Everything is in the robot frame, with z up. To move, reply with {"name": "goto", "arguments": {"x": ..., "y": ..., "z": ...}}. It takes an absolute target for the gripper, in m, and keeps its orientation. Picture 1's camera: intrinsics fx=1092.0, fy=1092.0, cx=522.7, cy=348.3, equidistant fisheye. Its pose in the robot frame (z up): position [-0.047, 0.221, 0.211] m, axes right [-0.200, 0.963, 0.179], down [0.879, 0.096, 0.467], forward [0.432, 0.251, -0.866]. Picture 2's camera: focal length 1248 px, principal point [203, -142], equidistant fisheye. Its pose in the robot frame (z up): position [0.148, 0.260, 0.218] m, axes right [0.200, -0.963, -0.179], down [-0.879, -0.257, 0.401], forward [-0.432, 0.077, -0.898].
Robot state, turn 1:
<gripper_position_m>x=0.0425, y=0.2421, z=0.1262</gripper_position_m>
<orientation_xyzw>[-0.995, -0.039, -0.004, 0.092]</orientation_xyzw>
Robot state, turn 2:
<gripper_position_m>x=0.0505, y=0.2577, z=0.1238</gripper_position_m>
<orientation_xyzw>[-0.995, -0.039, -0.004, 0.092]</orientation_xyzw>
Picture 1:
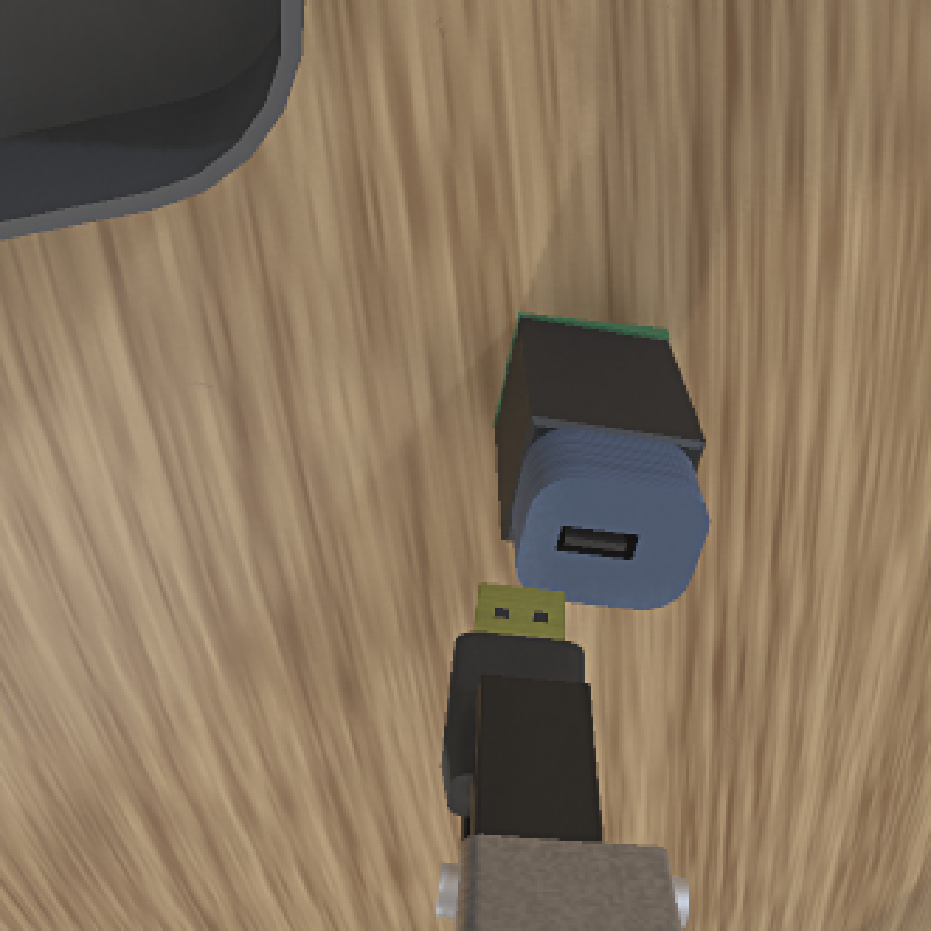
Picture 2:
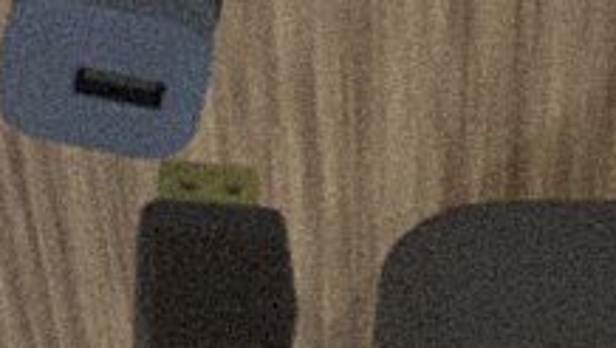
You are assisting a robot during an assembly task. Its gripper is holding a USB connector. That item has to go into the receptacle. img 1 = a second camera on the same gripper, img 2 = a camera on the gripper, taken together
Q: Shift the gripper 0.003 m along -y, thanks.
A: {"name": "goto", "arguments": {"x": 0.0505, "y": 0.2547, "z": 0.1238}}
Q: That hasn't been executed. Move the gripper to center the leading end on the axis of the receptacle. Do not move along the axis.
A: {"name": "goto", "arguments": {"x": 0.0502, "y": 0.2702, "z": 0.1255}}
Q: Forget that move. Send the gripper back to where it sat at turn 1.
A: {"name": "goto", "arguments": {"x": 0.0425, "y": 0.2421, "z": 0.1262}}
